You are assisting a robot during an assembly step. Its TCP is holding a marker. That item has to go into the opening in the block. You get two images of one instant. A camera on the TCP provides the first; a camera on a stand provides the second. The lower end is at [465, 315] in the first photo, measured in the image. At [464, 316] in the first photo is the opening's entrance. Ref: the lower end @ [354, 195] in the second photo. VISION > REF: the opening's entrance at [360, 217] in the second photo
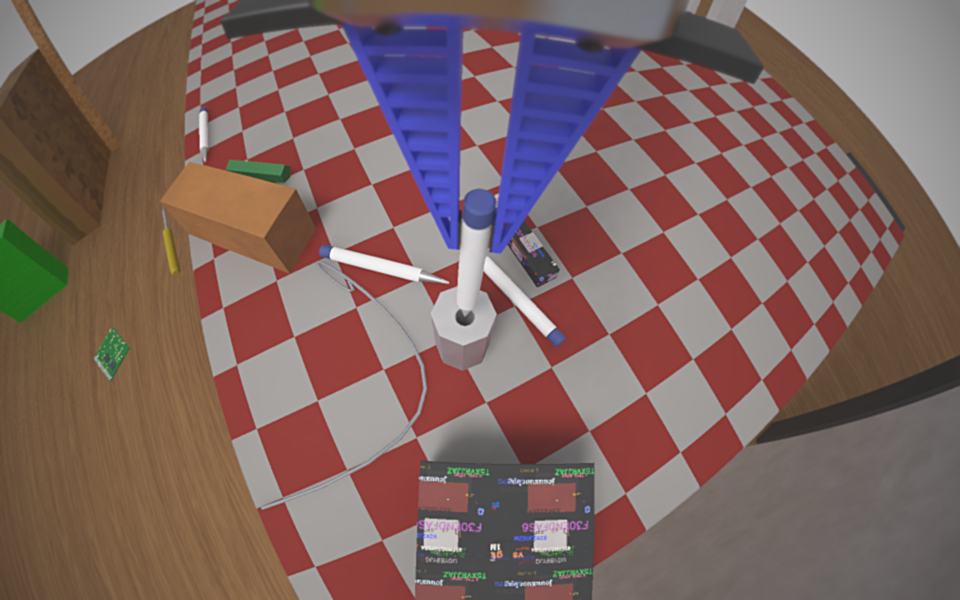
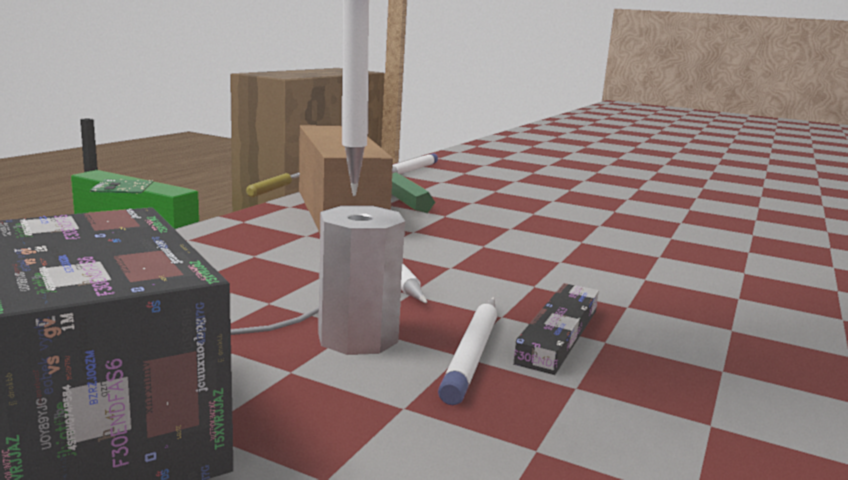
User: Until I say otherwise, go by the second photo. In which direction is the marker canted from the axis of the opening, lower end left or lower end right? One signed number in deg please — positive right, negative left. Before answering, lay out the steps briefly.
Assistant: Lower end at [354, 195]
50 mm back along its center line: [355, 86]
If it were straight, that would be at [358, 85]
The difference has a component of 2.7 px left
At about 2.28 px/mm, that's 2.7 / 2.28 = 1.2 mm
Its upper end leans asin(1.2 / 50) = 1° that way, so its lower end points right
Answer: 1
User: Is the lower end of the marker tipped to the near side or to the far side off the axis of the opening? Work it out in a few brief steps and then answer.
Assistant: If it were straight, the marker would be seen about 76° from end-on
It's seen about 73° from end-on
Its upper end leans 76 - 73 = 3° to the near side, so its lower end points to the far side
Answer: far side
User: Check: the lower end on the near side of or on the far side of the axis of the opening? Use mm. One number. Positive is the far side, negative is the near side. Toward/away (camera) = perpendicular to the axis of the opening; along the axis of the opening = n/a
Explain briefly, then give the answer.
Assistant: The second photo: lower end at [354, 195], opening at [360, 217]
The first photo: lower end at [465, 315], opening at [464, 316]
Let g be the gap along the axis, d the offset away from the second photo's camera, and s the offset to the right in the second photo
s ≈ -3.1 mm
In the second photo it looks 10.2 mm out along the axis: 0.96 g + 0.27 d = 10.2
In the first photo it looks 0.1 mm across the axis (right is positive): -0.87 d + 0.49 s = 0.1
Solving: g = 11.1 mm, d = -1.9 mm
Answer: -1.9
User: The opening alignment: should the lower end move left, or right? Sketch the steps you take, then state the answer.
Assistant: Lower end at [354, 195], opening at [360, 217]
Gap along the axis ≈ 11.1 mm
Pushed straight in, it lands at [353, 218]
Its miss has a component of 6.6 px left
Scale that way ≈ 2.14 px/mm
Offset = 6.6 / 2.14 = 3.1 mm
Answer: right
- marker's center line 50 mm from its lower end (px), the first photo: [469, 280]
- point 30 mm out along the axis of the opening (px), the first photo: [465, 296]
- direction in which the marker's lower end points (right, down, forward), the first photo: [-0.08, 0.37, 0.93]
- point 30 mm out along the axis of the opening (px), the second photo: [362, 154]
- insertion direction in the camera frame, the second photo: [-0.06, 0.95, 0.29]
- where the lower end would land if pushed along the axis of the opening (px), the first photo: [464, 322]
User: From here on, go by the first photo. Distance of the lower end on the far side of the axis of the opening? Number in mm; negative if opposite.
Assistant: -3.6
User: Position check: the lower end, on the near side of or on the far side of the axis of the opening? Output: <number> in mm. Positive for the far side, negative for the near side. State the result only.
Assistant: -3.6
